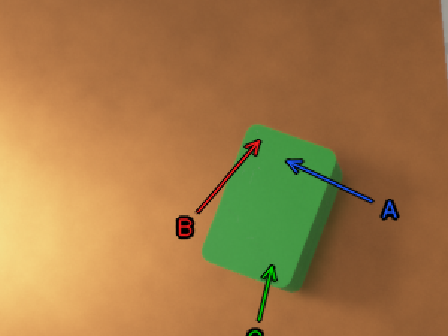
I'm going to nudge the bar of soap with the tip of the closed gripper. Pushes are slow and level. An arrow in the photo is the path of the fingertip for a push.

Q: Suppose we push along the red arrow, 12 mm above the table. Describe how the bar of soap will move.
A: It slides, and turns clockwise by about 10° (seen from above).
